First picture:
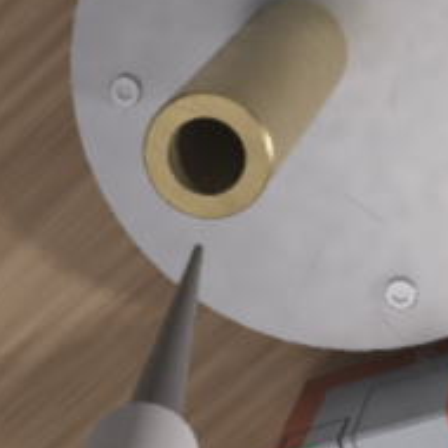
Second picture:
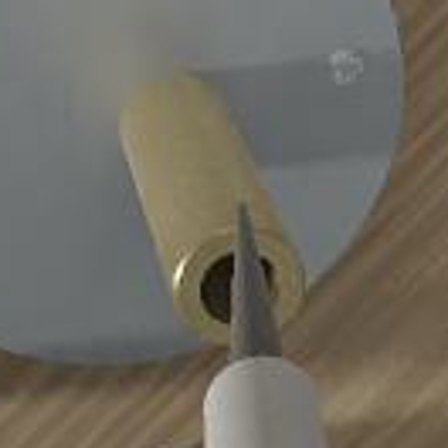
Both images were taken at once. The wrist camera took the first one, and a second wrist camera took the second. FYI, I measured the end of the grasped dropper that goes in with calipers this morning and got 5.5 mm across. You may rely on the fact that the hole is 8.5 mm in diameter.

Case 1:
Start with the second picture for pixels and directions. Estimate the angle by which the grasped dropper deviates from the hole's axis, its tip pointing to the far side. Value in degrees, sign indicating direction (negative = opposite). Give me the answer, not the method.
5.0
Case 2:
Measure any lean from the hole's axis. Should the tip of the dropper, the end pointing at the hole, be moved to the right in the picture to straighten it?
No
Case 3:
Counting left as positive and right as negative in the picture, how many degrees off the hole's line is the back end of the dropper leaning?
6.2°
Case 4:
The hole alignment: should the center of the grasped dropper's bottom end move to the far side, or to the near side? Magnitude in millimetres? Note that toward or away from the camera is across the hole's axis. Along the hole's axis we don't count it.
9.2 mm to the far side
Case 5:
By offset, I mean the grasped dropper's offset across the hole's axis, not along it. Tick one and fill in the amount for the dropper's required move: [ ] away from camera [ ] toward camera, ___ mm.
Away from camera, 9.2 mm
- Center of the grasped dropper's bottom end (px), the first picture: (198, 248)
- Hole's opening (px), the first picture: (206, 156)
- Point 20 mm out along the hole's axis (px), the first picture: (159, 212)
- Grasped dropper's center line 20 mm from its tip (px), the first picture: (178, 323)
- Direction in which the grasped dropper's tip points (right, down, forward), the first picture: [0.14, -0.41, 0.90]
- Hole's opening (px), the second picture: (240, 288)
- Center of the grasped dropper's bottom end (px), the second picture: (241, 207)
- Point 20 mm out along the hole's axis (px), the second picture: (274, 374)
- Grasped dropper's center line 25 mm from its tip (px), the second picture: (251, 301)
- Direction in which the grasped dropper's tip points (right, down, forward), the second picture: [-0.11, -0.36, 0.93]
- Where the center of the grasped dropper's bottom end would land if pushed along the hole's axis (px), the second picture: (239, 203)
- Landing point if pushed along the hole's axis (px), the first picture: (201, 245)
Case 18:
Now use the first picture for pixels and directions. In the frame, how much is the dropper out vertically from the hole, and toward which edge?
9.8 mm, toward the bottom edge
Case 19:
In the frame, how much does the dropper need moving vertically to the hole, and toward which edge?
9.8 mm, toward the top edge
